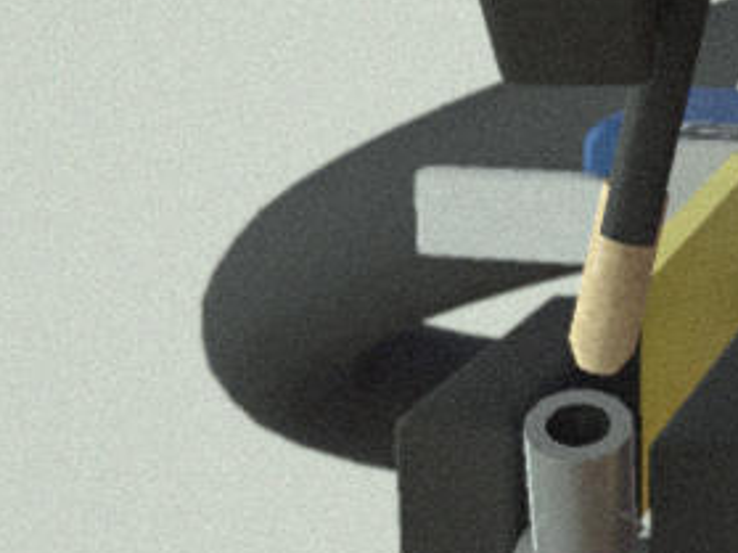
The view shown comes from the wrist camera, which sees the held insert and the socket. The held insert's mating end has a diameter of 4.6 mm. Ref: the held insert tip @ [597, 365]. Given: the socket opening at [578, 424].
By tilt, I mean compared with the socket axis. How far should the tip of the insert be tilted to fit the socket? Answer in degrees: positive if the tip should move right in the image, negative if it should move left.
+14.4°
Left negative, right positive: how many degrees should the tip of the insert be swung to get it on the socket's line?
14.4°
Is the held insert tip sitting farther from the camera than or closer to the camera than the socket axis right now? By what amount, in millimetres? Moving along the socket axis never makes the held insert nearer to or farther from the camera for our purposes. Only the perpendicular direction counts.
Closer, 3.7 mm
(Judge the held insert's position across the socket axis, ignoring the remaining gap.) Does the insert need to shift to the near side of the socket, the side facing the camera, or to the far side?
far
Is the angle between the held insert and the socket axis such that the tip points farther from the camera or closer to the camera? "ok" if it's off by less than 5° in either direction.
Closer
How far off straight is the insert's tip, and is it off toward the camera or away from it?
15.2°, toward the camera
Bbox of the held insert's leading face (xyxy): [576, 356, 617, 374]
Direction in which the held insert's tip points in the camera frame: [-0.22, 0.94, 0.26]
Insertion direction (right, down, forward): [0.01, 0.85, 0.52]
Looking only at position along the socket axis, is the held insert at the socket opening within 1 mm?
No
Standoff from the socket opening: 8.4 mm
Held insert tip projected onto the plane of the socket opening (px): [601, 456]
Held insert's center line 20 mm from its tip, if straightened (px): [585, 115]
